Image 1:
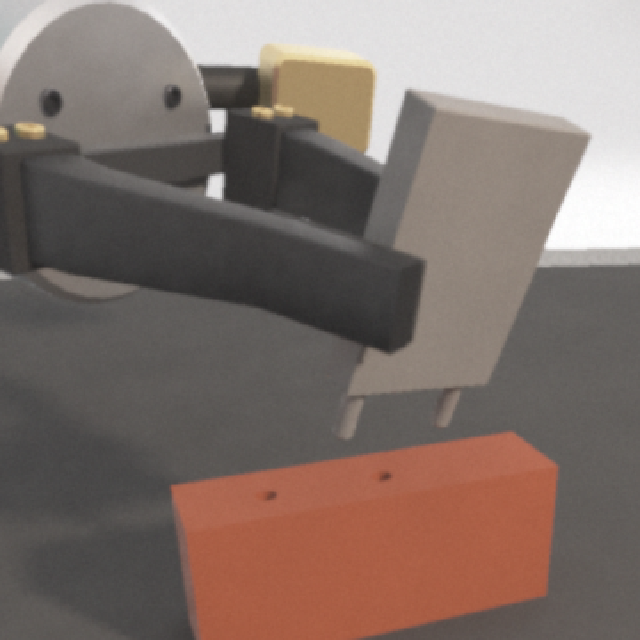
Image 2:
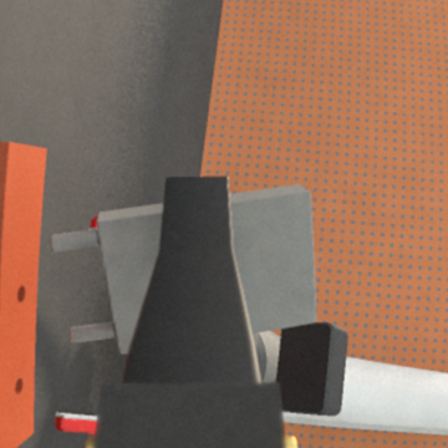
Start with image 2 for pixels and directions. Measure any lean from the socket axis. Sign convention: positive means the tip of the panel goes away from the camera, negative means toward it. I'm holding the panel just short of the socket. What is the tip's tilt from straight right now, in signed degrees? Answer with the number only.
-12
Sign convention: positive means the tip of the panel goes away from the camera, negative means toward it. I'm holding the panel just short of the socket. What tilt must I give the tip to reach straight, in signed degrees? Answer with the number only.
12
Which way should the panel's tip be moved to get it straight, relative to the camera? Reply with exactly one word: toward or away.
away
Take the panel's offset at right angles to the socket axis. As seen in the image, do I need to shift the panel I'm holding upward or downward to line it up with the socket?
downward
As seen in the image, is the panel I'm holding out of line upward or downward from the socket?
upward
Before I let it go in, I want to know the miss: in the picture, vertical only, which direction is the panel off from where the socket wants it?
Up
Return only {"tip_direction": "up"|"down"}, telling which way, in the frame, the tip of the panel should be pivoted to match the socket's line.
{"tip_direction": "up"}
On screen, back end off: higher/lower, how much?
Higher, 16°
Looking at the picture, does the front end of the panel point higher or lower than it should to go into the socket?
lower
